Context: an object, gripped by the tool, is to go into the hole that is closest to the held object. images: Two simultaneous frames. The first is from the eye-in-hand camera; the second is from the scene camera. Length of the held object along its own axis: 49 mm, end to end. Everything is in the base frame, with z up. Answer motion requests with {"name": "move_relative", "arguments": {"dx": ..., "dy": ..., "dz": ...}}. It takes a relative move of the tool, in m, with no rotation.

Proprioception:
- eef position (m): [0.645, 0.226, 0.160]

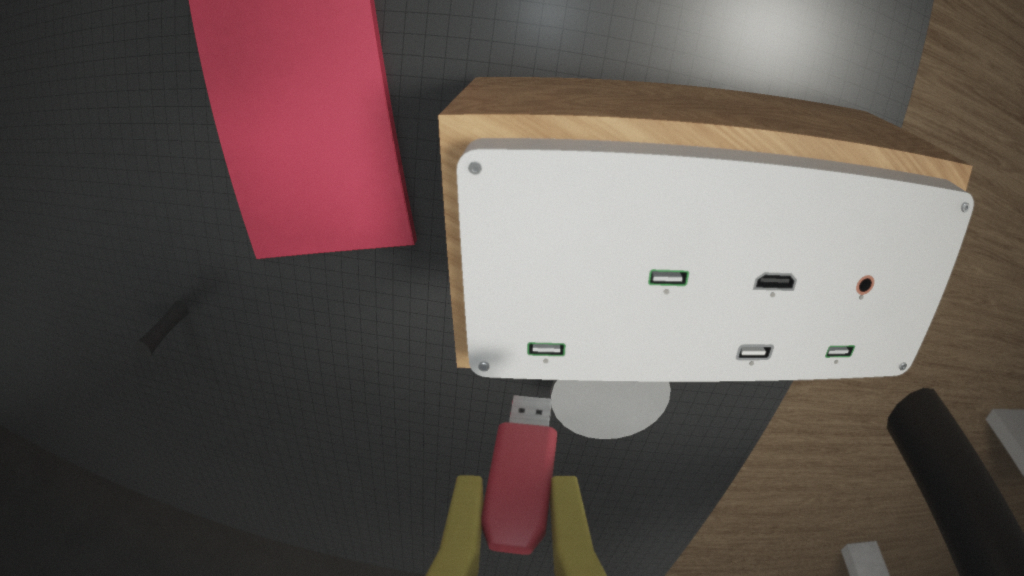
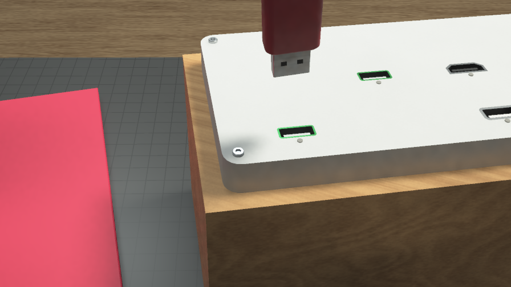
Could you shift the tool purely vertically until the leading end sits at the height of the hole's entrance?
{"name": "move_relative", "arguments": {"dx": 0.000, "dy": 0.000, "dz": -0.026}}
